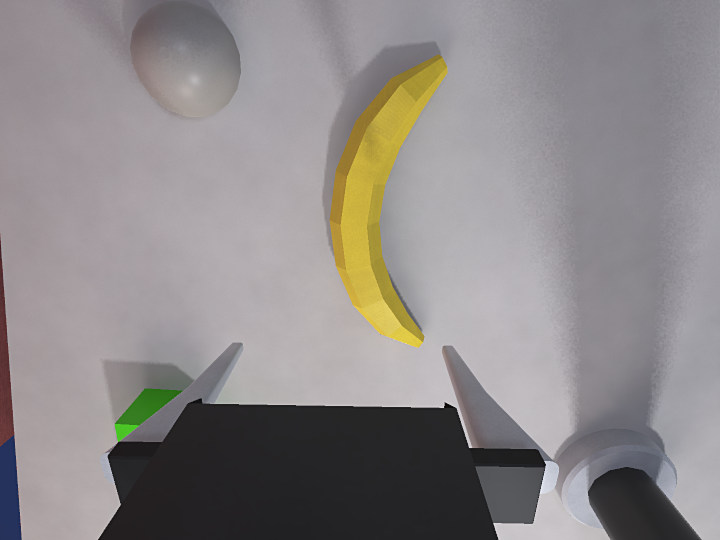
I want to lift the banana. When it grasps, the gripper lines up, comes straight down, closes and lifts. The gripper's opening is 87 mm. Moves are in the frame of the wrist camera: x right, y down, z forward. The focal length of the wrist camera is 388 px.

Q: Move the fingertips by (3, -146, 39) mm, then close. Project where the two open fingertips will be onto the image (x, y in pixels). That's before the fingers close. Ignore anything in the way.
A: (270, 61) and (432, 61)

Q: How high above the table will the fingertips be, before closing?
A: 21 mm

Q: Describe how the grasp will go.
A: The fingers miss it, and close on air.
